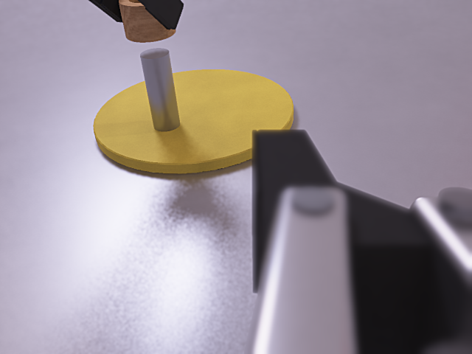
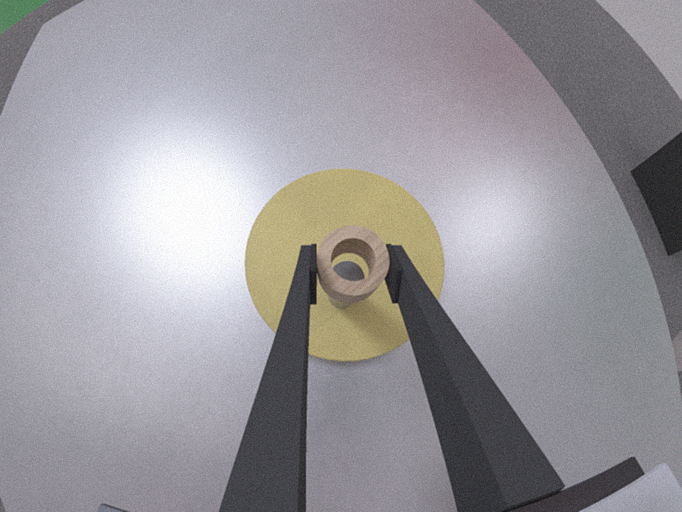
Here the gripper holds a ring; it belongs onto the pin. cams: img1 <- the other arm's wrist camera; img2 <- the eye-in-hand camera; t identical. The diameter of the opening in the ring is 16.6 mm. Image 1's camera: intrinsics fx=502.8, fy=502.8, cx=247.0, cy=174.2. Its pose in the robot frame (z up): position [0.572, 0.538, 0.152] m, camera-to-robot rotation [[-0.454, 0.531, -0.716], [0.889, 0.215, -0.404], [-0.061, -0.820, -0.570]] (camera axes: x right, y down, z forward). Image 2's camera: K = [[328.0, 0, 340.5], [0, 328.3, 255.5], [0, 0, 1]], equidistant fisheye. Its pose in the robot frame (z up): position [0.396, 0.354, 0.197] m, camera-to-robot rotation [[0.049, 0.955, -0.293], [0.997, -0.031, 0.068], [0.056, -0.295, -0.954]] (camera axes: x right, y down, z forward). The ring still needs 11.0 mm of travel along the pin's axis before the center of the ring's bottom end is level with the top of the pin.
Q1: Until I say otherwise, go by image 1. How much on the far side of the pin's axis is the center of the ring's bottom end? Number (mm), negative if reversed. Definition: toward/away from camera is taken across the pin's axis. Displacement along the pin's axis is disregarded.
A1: 0

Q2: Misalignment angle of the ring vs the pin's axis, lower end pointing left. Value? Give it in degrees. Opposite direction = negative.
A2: 0

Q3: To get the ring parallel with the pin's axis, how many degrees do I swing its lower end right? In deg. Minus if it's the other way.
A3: 0

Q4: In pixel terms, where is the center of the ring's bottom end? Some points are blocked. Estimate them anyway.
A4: [151, 33]

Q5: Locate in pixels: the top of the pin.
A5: [154, 53]

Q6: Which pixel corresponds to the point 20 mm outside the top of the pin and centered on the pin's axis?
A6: [148, 17]

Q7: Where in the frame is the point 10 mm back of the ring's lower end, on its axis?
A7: [147, 15]

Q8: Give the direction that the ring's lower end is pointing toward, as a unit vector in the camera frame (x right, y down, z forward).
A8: [0.06, 0.82, 0.57]

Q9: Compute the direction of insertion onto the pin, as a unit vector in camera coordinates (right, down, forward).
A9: [0.06, 0.82, 0.57]

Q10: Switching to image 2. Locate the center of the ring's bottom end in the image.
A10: [349, 271]

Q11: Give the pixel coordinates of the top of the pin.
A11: [347, 277]

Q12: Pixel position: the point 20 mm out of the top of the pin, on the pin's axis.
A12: [350, 266]

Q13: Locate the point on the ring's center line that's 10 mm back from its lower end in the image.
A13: [351, 265]

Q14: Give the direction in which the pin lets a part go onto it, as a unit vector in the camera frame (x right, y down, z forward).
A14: [-0.06, 0.30, 0.95]

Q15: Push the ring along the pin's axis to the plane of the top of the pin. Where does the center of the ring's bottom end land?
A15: [347, 277]

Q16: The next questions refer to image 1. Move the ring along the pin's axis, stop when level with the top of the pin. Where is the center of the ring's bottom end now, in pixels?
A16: [154, 53]
